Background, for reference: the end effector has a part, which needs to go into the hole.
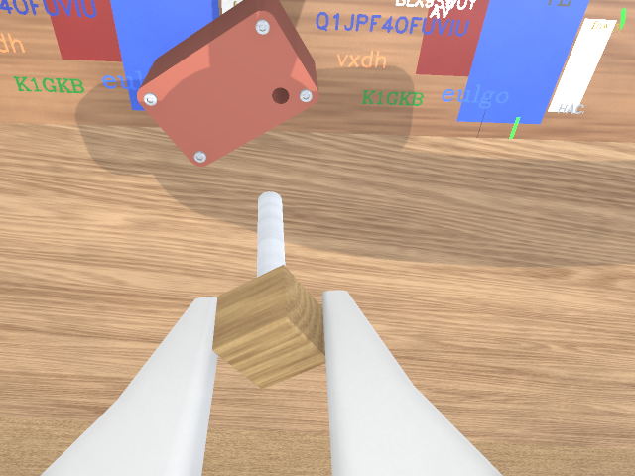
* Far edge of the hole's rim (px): [280, 104]

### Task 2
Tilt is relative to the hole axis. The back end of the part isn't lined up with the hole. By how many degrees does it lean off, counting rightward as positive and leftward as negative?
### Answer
+2°

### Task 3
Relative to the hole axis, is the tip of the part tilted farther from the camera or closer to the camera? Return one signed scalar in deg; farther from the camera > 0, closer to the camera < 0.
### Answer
0
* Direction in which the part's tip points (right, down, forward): [-0.09, -0.65, 0.76]
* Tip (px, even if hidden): [269, 199]

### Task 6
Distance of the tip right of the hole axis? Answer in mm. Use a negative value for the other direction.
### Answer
-2.8

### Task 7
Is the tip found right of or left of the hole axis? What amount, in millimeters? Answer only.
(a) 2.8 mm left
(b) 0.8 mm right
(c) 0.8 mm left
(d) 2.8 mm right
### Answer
a
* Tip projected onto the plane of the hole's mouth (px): [273, 91]

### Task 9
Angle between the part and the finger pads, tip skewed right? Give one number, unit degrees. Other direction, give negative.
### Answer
-3

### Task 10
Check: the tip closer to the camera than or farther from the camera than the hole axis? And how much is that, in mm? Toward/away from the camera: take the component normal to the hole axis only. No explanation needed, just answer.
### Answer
1.9 mm closer

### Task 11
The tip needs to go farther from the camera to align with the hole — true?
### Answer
Yes
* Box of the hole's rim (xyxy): [271, 87, 289, 103]
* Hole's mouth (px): [280, 95]
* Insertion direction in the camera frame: [-0.06, -0.65, 0.76]
